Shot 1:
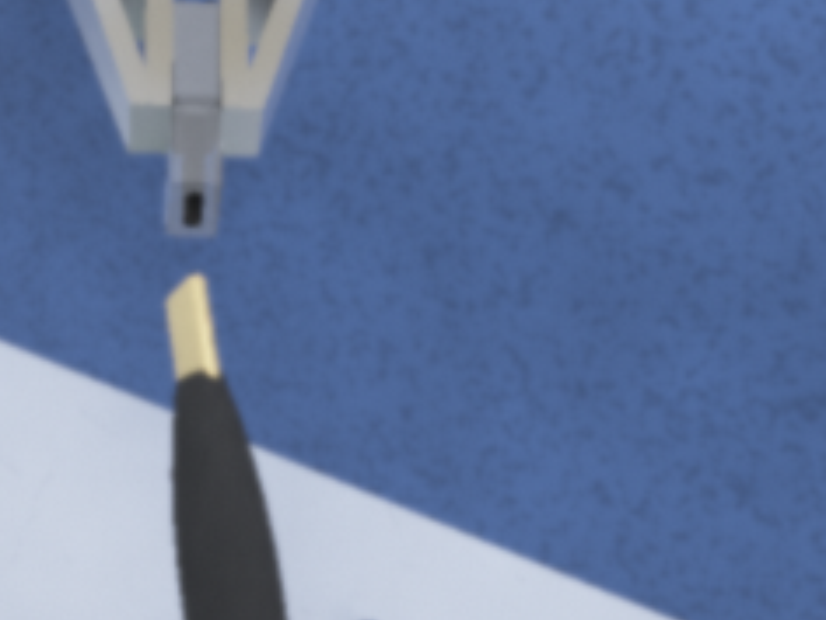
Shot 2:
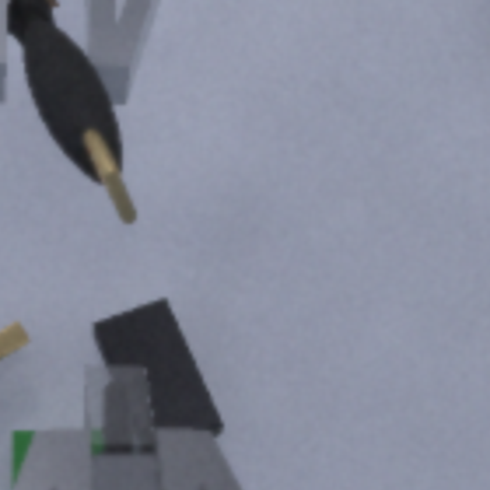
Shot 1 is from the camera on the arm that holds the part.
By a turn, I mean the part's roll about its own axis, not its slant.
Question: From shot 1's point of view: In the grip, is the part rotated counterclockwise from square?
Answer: No
